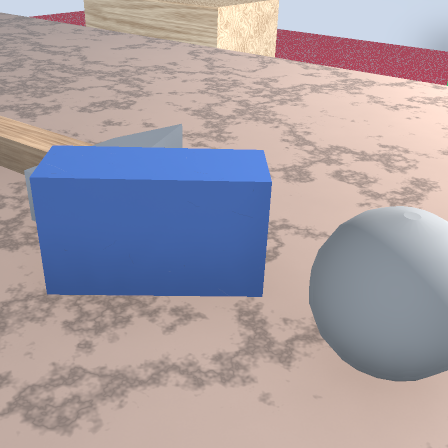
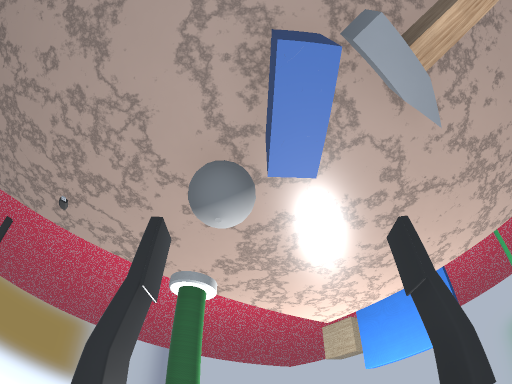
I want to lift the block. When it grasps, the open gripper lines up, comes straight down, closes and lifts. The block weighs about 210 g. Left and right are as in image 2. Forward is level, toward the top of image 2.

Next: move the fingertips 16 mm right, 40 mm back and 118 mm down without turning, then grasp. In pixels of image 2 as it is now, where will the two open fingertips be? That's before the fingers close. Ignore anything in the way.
(229, 153) and (343, 155)

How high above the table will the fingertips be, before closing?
26 mm

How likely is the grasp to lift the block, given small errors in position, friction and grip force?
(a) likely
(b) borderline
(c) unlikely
a

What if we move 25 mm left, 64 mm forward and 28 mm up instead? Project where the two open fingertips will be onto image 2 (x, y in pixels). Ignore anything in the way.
(8, 146) and (443, 137)

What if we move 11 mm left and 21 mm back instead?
(157, 252) and (358, 253)

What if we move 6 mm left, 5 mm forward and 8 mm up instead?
(147, 234) and (390, 234)

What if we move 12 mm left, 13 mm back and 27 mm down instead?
(165, 205) and (349, 206)

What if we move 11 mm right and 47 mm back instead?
(207, 279) and (377, 274)

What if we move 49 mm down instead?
(188, 162) and (362, 163)

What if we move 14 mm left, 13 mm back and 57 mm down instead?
(173, 172) and (333, 172)
